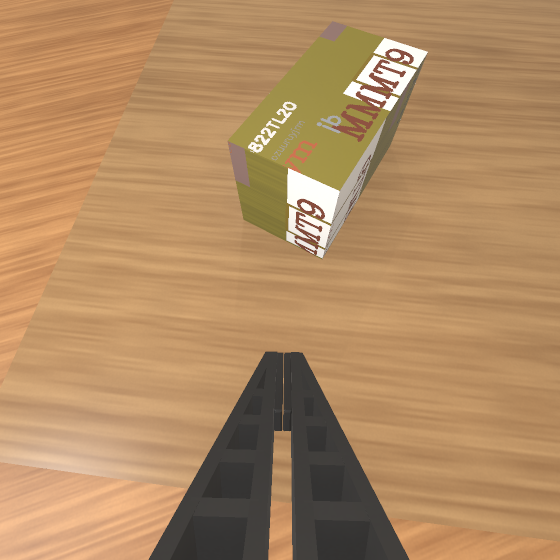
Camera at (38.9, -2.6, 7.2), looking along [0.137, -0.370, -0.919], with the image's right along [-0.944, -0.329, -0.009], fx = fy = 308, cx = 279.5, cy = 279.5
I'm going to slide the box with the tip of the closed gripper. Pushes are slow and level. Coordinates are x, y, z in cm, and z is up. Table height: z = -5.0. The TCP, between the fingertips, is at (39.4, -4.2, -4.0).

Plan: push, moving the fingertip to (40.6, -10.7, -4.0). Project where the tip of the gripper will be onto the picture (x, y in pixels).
(306, 206)

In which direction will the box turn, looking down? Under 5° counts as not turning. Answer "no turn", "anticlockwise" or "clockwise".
no turn
